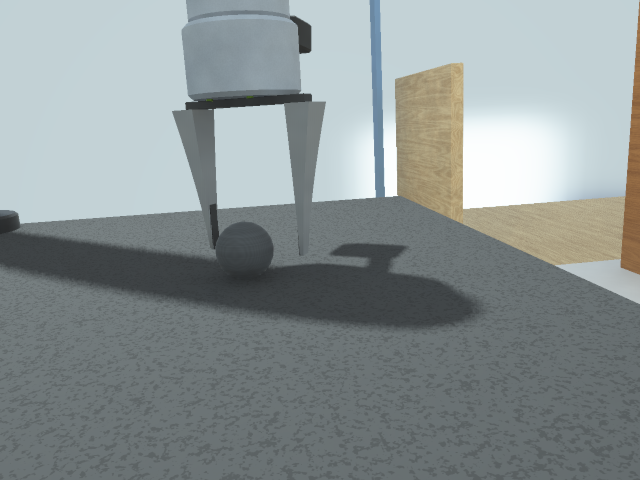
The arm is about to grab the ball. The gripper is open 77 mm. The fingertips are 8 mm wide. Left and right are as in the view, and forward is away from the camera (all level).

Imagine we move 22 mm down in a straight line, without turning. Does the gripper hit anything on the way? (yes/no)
yes
